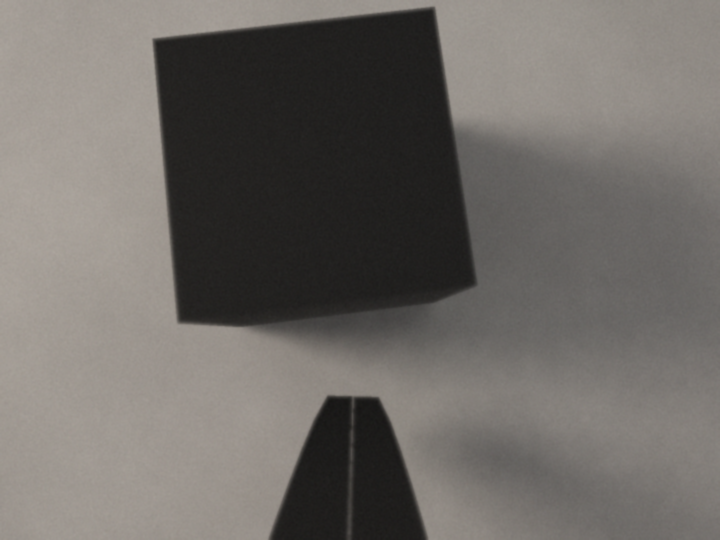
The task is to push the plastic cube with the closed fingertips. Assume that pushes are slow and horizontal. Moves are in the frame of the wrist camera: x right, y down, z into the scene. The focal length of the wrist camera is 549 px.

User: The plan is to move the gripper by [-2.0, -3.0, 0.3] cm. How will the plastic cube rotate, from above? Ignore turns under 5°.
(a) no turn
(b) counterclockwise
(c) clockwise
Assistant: c

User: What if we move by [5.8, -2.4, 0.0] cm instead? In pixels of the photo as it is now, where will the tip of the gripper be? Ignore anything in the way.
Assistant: [606, 310]
